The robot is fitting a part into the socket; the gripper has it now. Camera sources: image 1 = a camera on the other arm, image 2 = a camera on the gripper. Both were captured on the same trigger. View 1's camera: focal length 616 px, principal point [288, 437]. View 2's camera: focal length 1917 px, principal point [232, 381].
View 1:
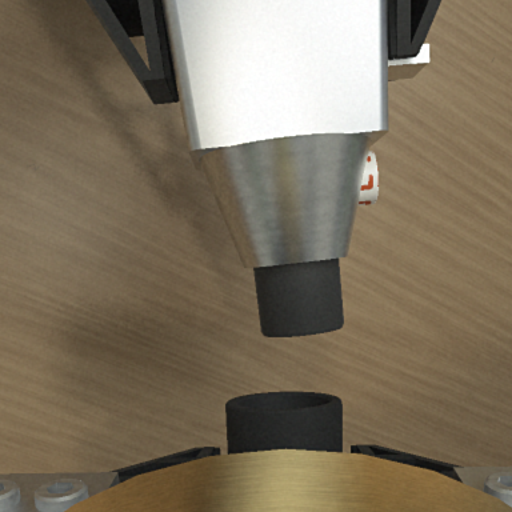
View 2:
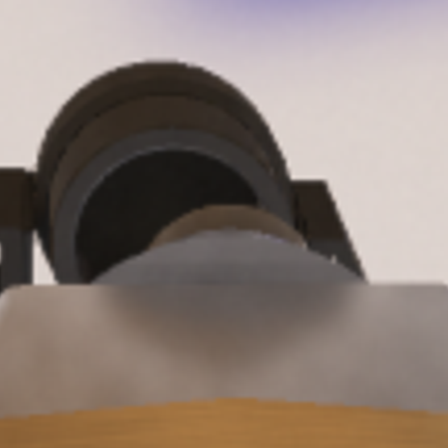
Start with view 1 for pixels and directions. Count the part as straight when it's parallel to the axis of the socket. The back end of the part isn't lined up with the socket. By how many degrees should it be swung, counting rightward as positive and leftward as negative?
+5°
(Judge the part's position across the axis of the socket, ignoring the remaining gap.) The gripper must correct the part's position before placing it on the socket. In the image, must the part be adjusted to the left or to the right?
To the left
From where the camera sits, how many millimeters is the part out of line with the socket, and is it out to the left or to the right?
4.0 mm, to the right
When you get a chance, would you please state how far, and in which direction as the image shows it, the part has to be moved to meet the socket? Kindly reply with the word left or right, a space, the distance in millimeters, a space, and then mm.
left 4.0 mm
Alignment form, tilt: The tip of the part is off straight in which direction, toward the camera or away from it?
The tip is off straight by 3° away from the camera.
